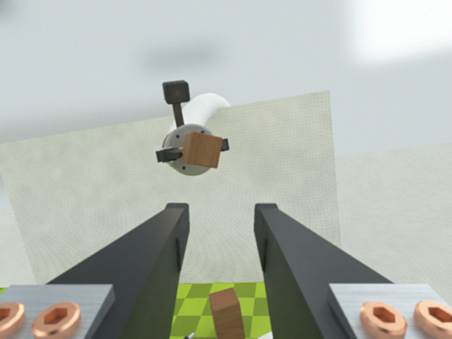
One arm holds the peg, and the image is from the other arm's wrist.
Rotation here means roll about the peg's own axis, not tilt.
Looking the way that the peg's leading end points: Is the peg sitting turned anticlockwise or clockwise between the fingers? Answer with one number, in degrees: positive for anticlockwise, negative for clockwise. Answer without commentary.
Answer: +21
